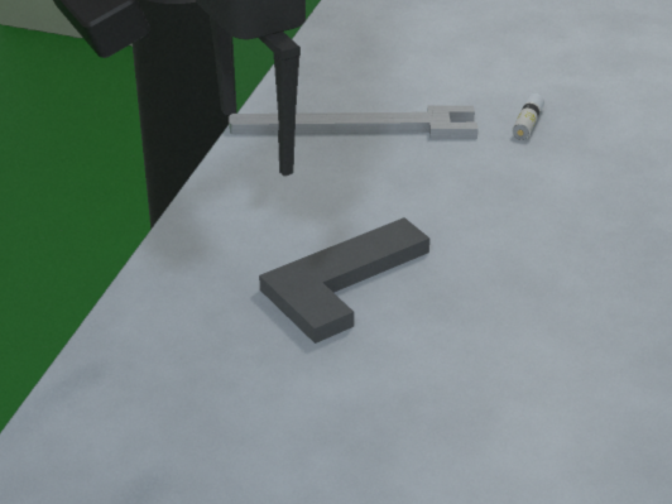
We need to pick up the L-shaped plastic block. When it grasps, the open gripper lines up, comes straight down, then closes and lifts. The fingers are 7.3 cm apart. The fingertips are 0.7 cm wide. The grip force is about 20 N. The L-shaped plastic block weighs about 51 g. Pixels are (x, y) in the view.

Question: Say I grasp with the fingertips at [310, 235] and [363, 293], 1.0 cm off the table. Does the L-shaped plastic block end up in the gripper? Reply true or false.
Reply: true
